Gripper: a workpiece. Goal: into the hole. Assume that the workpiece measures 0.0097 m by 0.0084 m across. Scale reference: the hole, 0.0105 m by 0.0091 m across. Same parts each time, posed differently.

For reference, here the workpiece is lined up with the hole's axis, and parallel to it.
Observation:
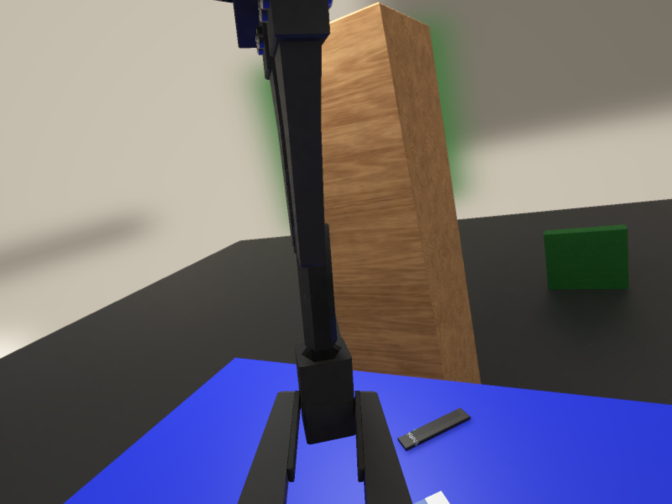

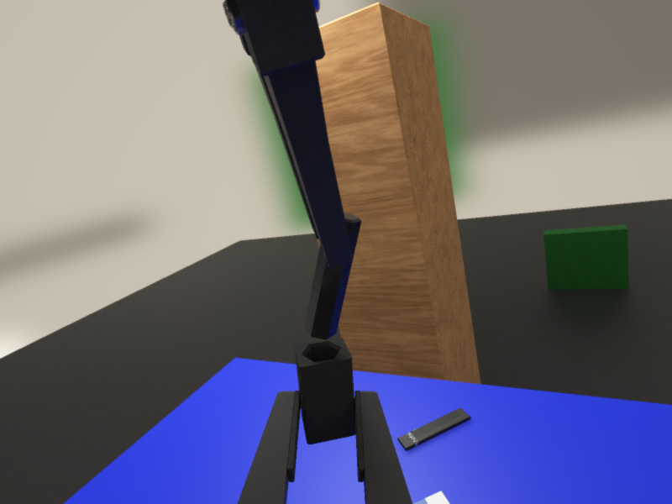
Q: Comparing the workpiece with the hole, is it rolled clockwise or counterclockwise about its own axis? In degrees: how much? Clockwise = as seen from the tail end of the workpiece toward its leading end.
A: clockwise, 14 deg
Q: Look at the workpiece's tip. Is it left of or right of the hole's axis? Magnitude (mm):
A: 0 mm
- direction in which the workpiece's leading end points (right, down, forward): [-0.20, 0.93, 0.31]

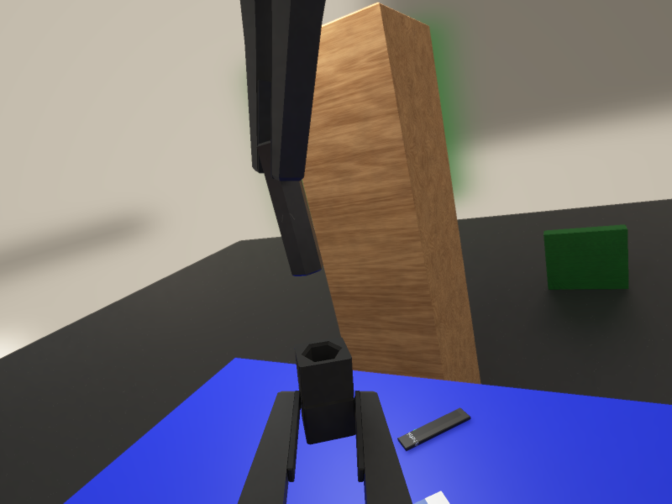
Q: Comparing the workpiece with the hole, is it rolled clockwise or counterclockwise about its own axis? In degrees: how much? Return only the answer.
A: counterclockwise, 15 deg
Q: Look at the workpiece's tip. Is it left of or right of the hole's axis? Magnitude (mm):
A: left, 2 mm
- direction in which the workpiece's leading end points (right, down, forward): [0.23, 0.95, 0.23]

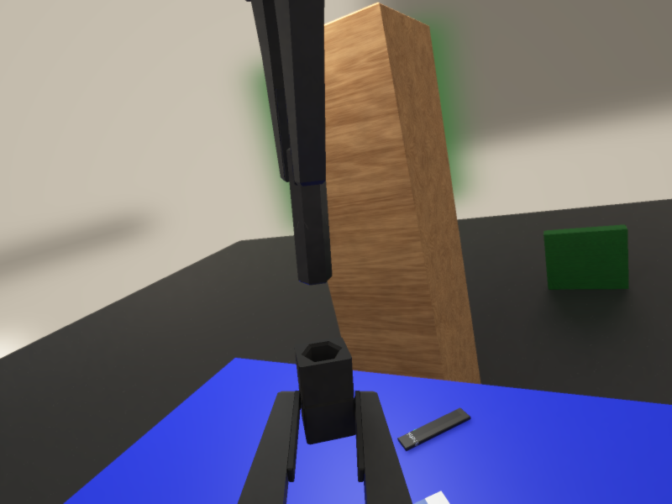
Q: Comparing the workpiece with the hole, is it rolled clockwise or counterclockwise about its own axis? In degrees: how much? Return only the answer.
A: 0 deg
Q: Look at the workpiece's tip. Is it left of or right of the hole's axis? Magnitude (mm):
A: 0 mm
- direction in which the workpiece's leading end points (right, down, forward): [0.06, 0.96, 0.27]

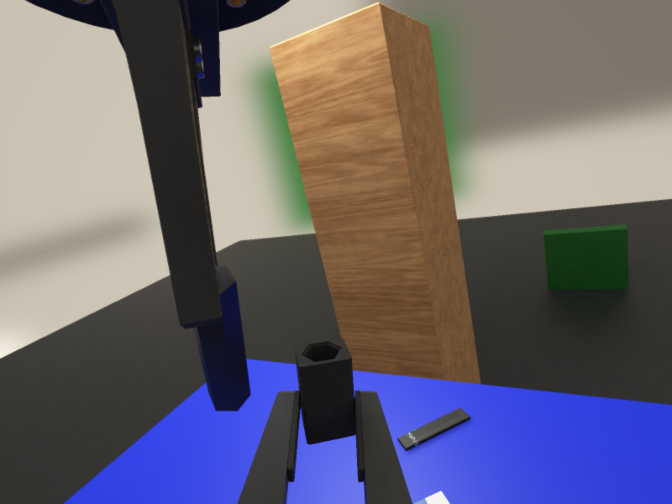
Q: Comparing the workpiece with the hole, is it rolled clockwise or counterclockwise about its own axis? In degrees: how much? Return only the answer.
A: clockwise, 10 deg
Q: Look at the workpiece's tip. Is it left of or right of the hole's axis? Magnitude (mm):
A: left, 25 mm
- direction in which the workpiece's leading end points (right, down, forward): [-0.05, 0.81, 0.58]
